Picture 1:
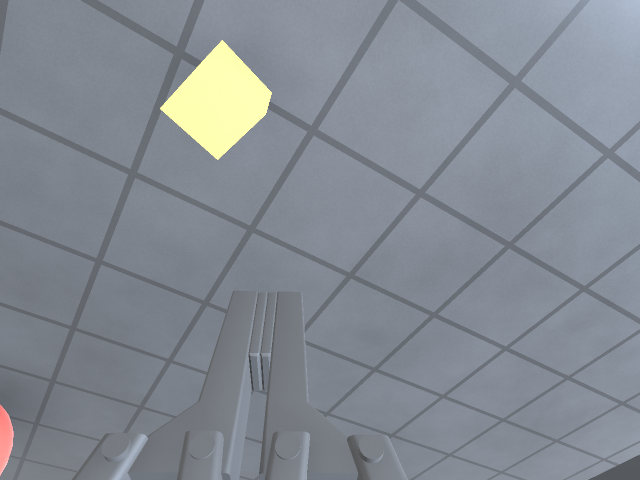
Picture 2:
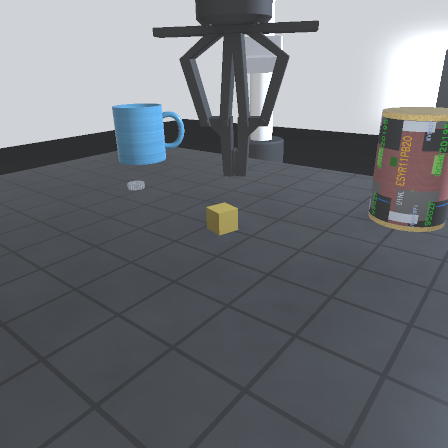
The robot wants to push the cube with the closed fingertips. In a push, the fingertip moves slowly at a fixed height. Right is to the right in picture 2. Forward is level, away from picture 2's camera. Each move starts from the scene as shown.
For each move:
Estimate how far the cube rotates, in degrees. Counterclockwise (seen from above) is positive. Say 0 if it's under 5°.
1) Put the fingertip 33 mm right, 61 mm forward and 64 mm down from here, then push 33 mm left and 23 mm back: -39
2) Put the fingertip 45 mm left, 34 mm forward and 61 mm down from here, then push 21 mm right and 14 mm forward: -44
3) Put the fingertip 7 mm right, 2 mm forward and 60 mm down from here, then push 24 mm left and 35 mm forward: -44
